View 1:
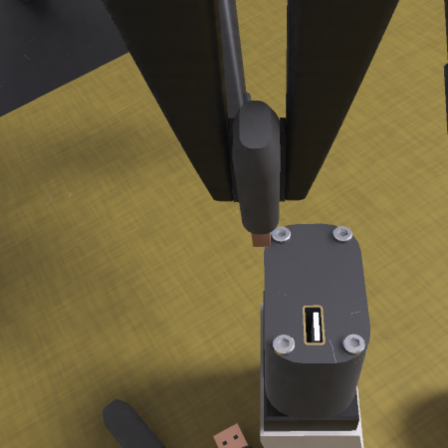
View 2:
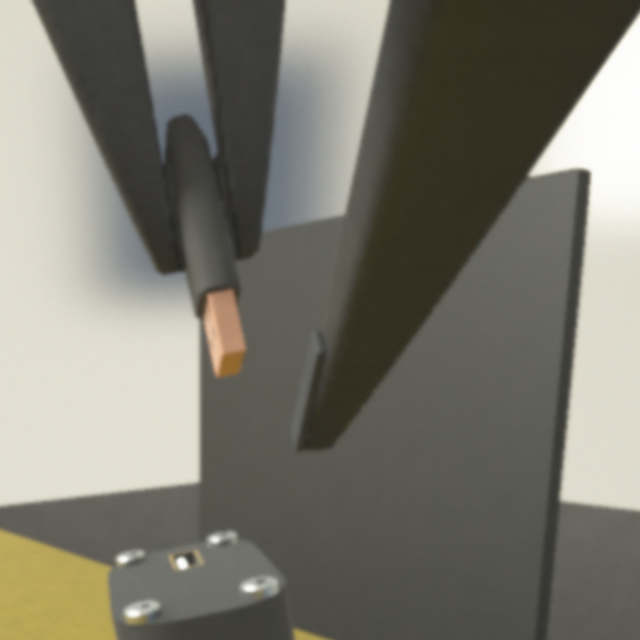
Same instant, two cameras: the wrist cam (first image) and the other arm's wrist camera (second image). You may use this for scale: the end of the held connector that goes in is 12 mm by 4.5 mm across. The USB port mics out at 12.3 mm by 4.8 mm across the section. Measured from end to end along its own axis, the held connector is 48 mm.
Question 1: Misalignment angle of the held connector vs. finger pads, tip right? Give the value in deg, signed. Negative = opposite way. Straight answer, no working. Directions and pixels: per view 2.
0
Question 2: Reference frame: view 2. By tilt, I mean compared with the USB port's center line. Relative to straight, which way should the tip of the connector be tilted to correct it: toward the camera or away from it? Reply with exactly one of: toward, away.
away
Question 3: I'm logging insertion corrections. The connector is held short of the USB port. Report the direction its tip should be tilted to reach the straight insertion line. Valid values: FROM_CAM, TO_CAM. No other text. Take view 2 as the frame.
FROM_CAM
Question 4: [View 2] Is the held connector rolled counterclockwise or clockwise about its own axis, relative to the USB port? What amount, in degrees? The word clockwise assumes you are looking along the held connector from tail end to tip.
0°
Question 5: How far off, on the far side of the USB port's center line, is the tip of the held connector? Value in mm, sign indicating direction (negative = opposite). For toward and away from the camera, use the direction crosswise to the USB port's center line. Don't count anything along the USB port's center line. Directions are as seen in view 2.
-5.2
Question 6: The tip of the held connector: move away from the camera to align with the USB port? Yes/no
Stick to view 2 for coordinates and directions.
yes
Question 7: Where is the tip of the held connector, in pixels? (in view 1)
(261, 223)
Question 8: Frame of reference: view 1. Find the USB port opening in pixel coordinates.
(313, 324)
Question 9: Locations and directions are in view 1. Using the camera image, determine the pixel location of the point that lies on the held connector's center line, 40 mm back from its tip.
(256, 146)
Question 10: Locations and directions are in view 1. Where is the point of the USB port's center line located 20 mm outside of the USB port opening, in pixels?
(318, 285)
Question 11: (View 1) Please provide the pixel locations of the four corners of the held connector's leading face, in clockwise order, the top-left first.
(252, 201), (270, 201), (270, 246), (252, 247)
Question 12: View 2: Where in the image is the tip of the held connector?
(230, 364)
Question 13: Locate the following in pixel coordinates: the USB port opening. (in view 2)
(186, 559)
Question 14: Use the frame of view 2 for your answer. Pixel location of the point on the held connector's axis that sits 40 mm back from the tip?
(187, 168)
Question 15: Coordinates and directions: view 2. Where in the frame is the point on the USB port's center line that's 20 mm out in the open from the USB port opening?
(167, 464)
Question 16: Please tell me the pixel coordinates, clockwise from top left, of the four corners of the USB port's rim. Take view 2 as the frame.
(171, 555), (193, 551), (201, 564), (177, 569)
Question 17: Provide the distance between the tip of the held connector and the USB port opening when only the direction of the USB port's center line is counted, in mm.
36.6 mm
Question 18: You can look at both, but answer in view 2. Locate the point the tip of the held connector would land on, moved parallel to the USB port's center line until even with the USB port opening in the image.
(263, 551)
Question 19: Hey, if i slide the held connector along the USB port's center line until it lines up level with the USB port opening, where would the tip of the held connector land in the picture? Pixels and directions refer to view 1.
(262, 305)
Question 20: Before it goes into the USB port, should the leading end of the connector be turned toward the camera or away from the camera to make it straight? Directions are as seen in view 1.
toward
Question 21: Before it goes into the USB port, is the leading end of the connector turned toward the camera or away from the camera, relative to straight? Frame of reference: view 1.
away
